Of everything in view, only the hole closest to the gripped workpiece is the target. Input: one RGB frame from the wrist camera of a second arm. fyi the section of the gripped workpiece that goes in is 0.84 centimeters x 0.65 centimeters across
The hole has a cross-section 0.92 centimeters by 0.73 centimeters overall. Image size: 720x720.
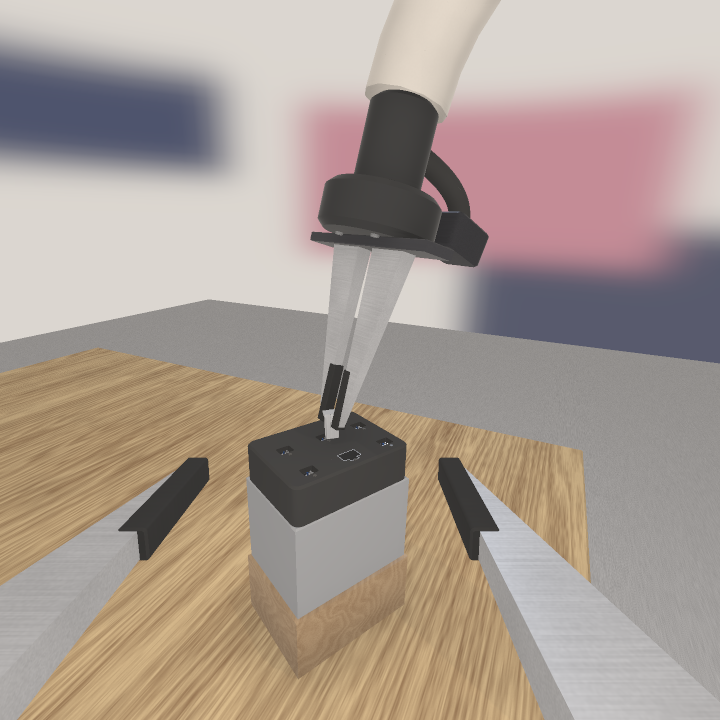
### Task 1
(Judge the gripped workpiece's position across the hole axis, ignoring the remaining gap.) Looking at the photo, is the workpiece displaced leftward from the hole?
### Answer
No

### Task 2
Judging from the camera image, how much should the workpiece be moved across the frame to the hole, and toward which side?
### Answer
5.4 mm toward the left
